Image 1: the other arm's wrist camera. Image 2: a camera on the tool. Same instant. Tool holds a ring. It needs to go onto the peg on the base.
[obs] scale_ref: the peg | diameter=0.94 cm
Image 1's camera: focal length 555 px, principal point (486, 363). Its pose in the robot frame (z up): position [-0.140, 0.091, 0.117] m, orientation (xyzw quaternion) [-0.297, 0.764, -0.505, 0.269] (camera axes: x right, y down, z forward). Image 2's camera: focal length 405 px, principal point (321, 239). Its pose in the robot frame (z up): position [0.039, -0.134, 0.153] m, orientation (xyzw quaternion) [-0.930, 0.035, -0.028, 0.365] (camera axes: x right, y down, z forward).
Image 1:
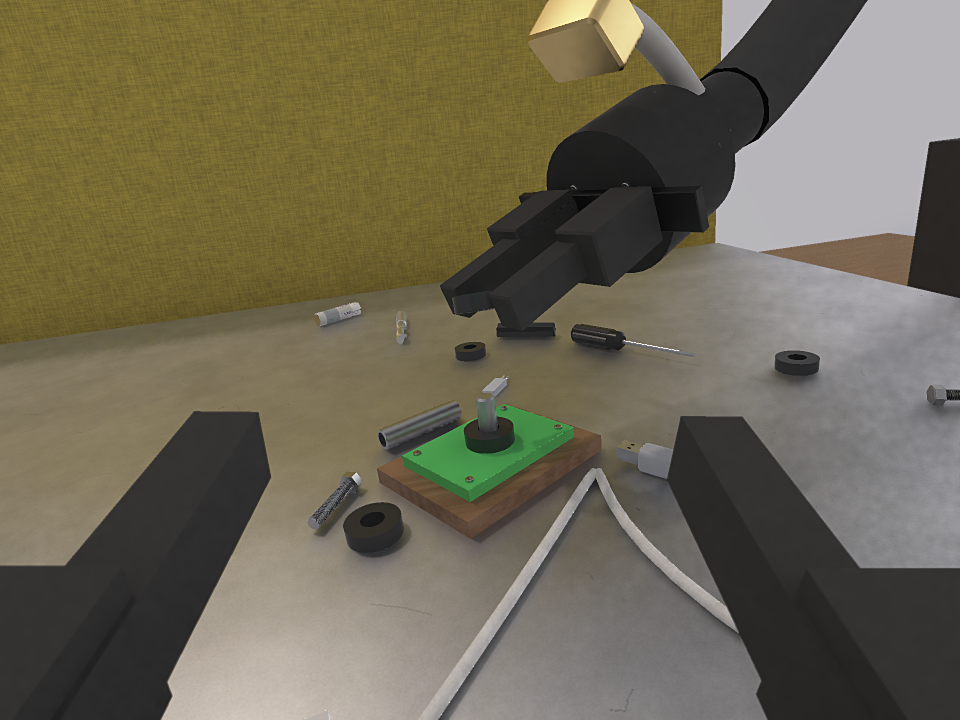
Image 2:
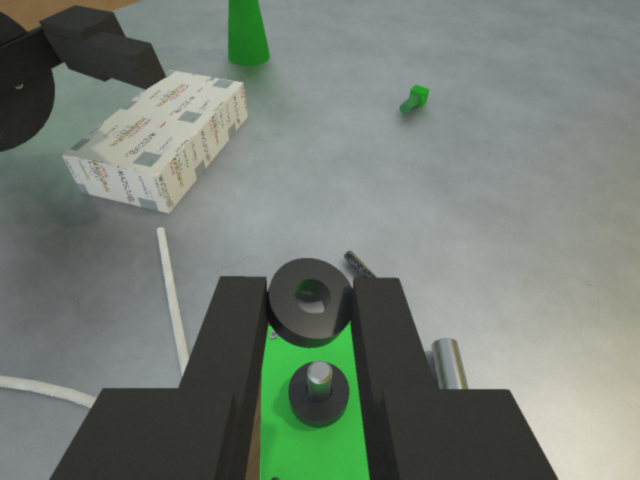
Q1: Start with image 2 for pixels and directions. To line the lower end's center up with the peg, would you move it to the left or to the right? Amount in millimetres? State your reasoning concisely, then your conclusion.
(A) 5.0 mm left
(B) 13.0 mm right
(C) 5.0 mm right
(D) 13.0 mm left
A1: Lower end at (306, 307), peg at (320, 370)
Gap along the axis ≈ 43.2 mm
Pushed straight on, it lands at (306, 372)
Its miss has a component of 13.5 px to the left
Scale that way ≈ 2.69 px/mm
Offset = 13.5 / 2.69 = 5.0 mm
Answer: C
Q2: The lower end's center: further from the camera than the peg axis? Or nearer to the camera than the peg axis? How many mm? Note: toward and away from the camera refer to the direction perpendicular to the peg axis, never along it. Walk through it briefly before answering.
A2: Image 2: lower end at (306, 307), peg at (320, 370)
Image 1: lower end at (482, 310), peg at (484, 395)
Let g be the gap along the axis, d the offset away from image 2's camera, and s the offset to the right in image 2
s ≈ -5.0 mm
In image 2 it looks 17.3 mm out along the axis: 0.42 g + 0.9 d + 0.03 s = 17.3
In image 1 it looks 38.2 mm out along the axis: 0.92 g - 0.22 d + 0.33 s = 38.2
Solving: g = 43.1 mm, d = -0.7 mm
Answer: 0.7 mm nearer
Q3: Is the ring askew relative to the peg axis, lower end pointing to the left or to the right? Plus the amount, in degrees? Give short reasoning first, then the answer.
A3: Lower end at (306, 307)
10 mm back along its center line: (315, 292)
If it were straight, that would be at (306, 287)
The difference has a component of 8.8 px to the right
At about 3.65 px/mm, that's 8.8 / 3.65 = 2.4 mm
Its rear end leans asin(2.4 / 10) = 14° that way, so its lower end points to the left
Answer: 14° left
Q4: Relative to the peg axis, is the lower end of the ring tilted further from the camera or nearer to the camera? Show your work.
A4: Lower end at (306, 307)
10 mm back along its center line: (315, 292)
If it were straight, that would be at (306, 287)
The difference has a component of 3.8 px nearer to the camera
At about 2.97 px/mm, that's 3.8 / 2.97 = 1.3 mm
Its rear end leans asin(1.3 / 10) = 7° that way, so its lower end points further from the camera
Answer: Further
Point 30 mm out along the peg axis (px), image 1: (477, 336)
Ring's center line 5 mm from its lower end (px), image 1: (480, 299)
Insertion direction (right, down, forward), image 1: [0.11, 0.93, 0.34]
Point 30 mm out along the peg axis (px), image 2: (322, 328)
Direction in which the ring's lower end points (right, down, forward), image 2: [-0.27, 0.55, 0.79]
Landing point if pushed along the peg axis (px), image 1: (492, 397)
